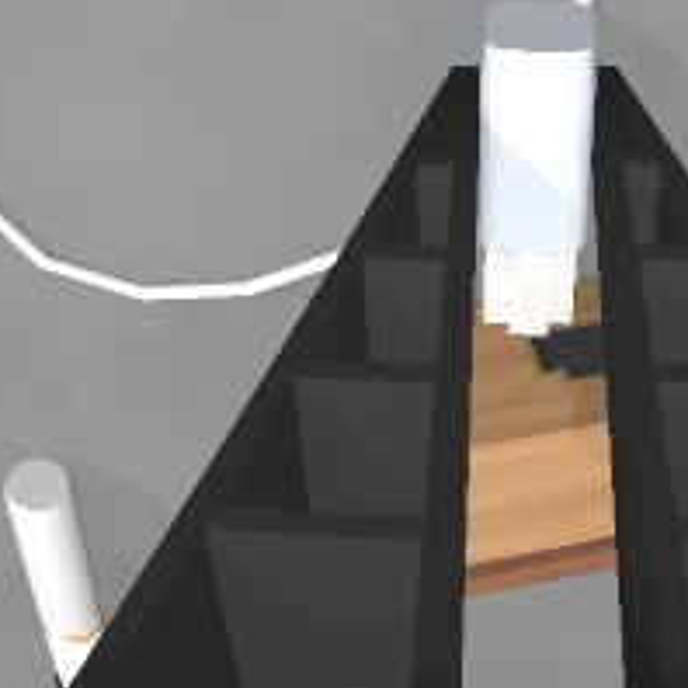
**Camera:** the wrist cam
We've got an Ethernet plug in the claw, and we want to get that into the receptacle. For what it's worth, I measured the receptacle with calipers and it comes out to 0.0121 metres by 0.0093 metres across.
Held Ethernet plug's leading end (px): [527, 308]
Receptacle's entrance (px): [576, 346]
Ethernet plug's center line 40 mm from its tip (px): [537, 62]
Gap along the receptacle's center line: 11 mm
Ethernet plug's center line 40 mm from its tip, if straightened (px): [537, 88]
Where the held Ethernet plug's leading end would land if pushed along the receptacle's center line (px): [525, 358]

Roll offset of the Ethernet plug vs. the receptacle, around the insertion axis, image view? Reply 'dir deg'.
cw 14

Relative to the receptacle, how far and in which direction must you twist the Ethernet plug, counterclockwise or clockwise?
Twist it 14° counterclockwise.

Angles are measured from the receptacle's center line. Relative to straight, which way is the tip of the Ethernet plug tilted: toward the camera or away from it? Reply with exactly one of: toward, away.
toward

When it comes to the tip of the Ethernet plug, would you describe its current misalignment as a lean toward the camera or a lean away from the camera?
Toward

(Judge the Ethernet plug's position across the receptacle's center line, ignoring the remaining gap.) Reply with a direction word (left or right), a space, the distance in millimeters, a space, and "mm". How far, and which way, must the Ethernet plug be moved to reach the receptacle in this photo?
right 7 mm

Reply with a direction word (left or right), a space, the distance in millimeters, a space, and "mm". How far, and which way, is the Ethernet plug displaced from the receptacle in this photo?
left 7 mm

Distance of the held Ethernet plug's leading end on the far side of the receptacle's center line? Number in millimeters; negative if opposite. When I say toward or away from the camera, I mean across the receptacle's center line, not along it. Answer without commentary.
-3

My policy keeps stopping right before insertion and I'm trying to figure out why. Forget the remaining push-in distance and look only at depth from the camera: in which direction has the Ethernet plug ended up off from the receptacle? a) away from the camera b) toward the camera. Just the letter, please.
b

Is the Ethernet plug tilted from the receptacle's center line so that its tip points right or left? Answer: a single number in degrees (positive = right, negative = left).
0

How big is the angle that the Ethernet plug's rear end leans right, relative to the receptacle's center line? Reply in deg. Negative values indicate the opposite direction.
0
